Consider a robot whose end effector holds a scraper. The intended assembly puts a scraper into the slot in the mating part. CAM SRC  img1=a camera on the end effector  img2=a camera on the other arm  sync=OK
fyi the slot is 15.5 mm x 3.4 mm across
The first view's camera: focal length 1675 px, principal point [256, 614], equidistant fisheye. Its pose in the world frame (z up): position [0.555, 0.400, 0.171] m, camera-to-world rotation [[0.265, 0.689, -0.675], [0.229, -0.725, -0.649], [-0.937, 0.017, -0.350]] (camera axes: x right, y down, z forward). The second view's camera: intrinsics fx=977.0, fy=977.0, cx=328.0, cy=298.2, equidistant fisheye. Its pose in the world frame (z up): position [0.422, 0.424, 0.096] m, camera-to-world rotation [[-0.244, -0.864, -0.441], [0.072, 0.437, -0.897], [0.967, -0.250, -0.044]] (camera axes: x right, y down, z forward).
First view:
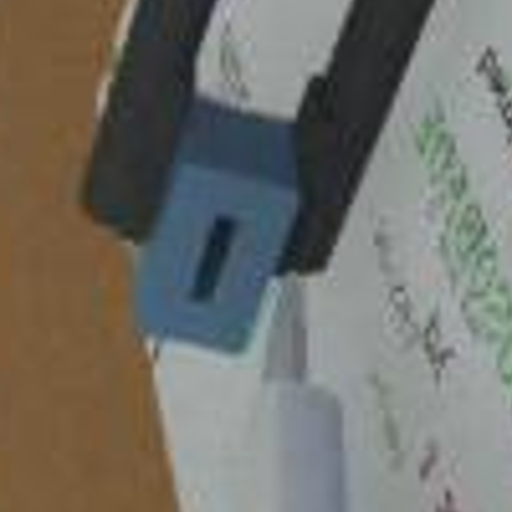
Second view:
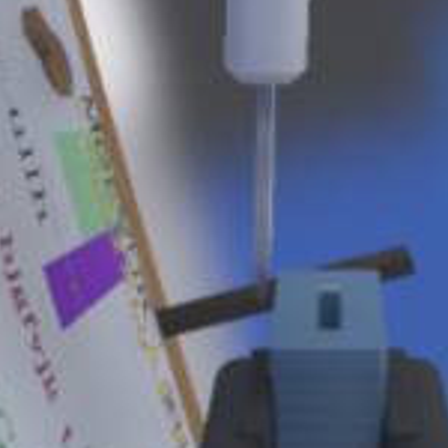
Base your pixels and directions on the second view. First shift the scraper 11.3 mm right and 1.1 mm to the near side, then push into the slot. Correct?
Not yet. Swing the scraper's tail end 3° left, pivoting on its tip. Then make that move, and push it straight in.
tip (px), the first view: [283, 290]
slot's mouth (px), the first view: [213, 263]
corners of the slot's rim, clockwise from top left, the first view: [217, 217], [239, 223], [209, 307], [188, 301]
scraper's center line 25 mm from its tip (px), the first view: [283, 380]
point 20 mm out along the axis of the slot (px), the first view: [214, 333]
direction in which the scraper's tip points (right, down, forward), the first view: [0.02, -0.67, 0.75]
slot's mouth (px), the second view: [328, 306]
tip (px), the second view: [262, 296]
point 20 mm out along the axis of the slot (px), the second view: [328, 196]
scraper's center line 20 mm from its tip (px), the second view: [264, 185]
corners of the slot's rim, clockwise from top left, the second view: [318, 287], [338, 287], [339, 327], [318, 327]
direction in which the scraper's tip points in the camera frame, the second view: [-0.05, 0.90, 0.43]
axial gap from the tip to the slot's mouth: 1.7 mm
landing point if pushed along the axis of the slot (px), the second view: [262, 305]
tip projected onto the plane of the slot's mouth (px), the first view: [283, 284]

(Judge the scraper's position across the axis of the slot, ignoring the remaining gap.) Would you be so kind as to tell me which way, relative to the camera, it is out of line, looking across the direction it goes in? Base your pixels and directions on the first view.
Away from the camera

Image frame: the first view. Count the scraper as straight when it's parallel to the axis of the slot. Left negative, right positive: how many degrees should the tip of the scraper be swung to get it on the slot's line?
-3°

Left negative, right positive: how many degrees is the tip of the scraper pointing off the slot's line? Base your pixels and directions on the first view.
3°
